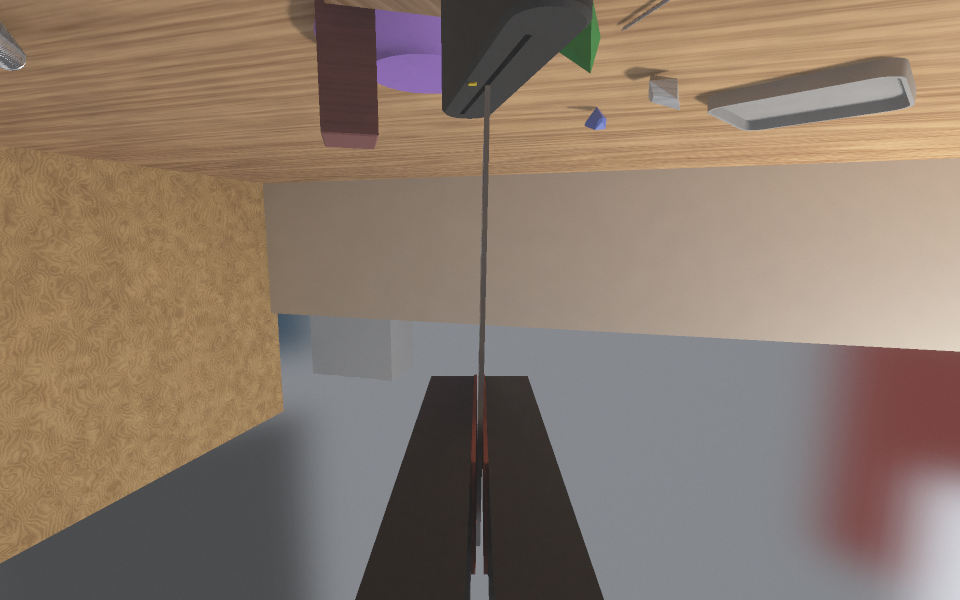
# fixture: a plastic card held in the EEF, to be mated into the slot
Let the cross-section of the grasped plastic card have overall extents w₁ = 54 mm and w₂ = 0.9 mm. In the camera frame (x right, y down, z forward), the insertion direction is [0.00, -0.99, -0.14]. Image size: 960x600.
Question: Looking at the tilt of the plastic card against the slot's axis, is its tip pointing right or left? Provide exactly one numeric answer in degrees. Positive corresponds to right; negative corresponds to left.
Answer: 1
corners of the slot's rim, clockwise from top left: x=523, y=36, x=530, y=37, x=464, y=113, x=460, y=113
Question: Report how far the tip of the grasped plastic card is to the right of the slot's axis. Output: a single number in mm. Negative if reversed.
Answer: -0.3
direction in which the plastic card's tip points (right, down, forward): [0.02, -0.99, -0.10]
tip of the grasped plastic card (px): x=485, y=126
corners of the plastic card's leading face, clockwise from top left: x=485, y=87, x=490, y=87, x=486, y=151, x=482, y=151
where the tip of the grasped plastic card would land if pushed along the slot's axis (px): x=485, y=84
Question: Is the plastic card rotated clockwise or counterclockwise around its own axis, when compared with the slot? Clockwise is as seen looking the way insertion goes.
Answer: counterclockwise
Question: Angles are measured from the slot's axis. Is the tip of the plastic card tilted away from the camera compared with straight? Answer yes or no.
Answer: yes
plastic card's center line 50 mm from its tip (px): x=481, y=337
